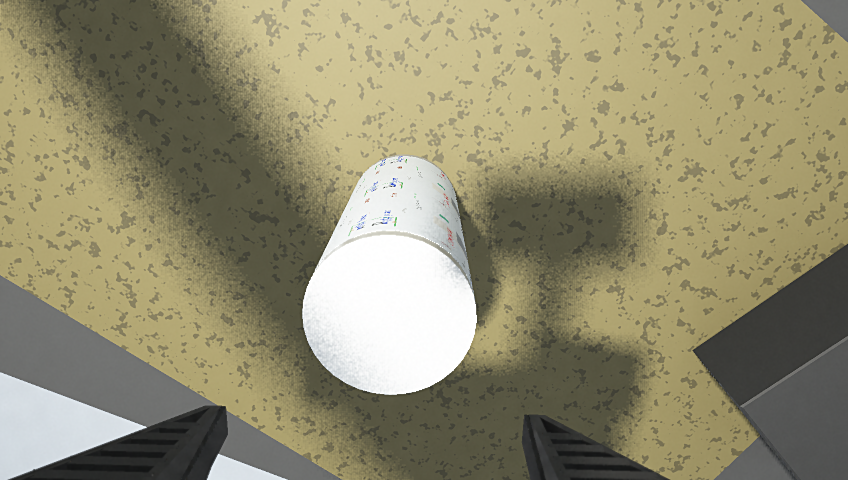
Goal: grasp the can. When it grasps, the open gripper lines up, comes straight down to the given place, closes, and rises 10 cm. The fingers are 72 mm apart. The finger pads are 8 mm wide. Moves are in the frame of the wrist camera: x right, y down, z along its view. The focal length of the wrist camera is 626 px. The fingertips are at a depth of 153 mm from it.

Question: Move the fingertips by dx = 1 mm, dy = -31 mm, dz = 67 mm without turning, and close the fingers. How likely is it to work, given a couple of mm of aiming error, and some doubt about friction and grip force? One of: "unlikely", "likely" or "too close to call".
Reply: likely

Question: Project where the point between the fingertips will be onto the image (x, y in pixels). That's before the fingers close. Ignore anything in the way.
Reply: (393, 279)

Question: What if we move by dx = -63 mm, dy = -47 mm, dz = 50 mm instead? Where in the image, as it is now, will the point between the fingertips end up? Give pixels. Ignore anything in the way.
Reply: (191, 232)

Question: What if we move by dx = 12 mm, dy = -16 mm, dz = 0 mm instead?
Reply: (424, 358)
